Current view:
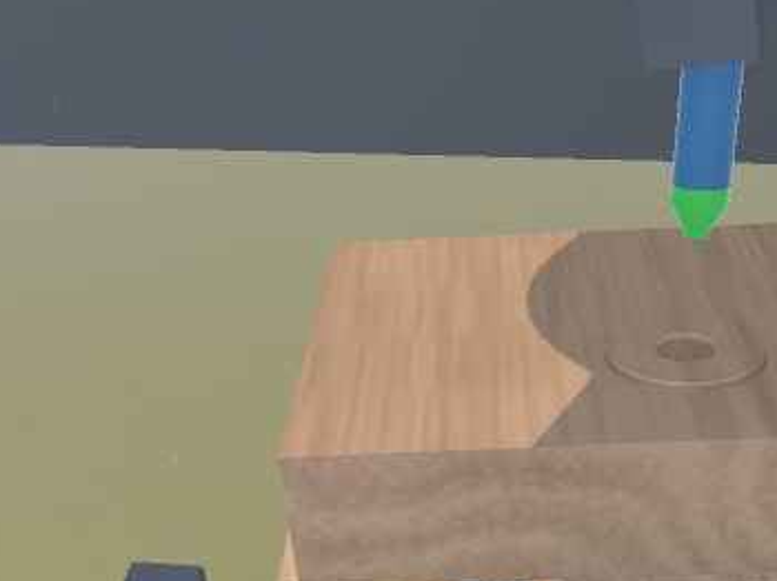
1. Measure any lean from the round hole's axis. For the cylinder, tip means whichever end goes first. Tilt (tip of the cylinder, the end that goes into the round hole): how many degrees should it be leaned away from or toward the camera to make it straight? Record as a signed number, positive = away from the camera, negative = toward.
6°
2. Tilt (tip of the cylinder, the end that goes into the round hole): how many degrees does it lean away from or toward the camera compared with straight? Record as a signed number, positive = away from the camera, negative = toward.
-6°
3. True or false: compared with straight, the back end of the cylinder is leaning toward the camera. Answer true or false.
false
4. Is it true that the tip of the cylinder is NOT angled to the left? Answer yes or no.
no
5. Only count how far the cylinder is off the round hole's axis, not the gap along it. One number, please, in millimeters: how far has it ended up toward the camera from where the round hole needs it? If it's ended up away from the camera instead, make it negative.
-3.7 mm
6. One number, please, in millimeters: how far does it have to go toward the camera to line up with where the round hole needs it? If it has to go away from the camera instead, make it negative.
+3.7 mm
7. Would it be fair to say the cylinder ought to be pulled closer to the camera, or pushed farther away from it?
pulled
